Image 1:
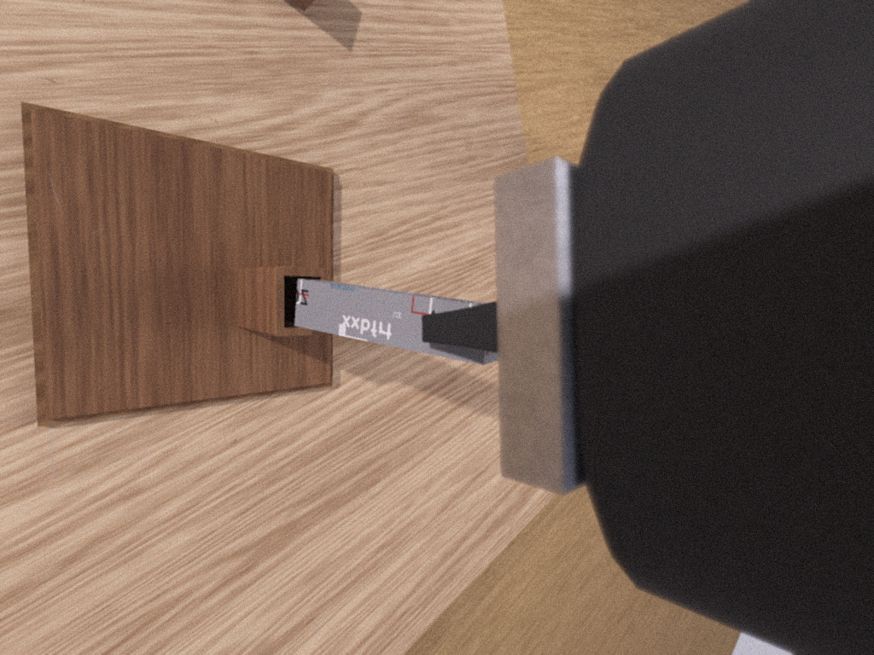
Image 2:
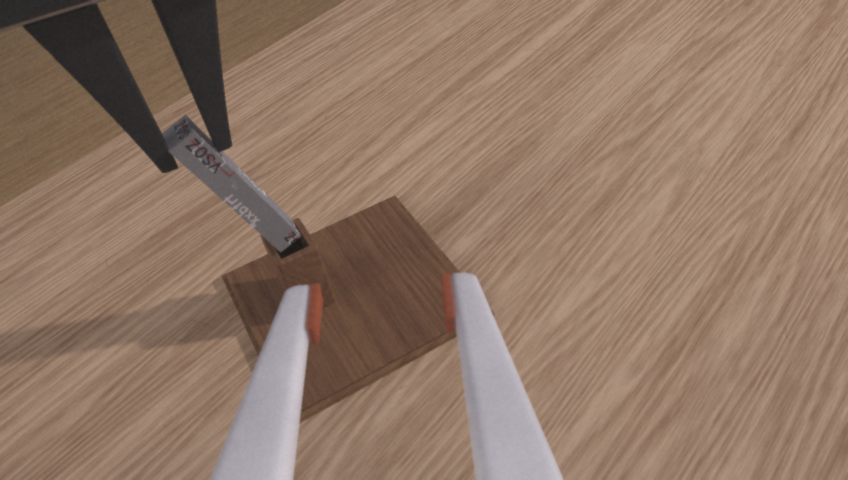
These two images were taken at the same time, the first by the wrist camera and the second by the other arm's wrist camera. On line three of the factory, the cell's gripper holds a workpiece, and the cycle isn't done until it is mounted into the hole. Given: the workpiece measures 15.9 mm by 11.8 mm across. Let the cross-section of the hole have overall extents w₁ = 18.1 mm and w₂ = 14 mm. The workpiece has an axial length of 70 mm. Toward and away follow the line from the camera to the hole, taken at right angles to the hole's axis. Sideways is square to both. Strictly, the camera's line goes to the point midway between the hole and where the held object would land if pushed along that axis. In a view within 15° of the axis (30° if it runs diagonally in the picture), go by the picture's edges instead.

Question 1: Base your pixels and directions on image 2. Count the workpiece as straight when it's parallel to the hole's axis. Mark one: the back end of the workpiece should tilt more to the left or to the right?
right
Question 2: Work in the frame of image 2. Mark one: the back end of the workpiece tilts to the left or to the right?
left
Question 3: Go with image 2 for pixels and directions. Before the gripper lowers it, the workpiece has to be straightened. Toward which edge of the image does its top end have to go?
Right
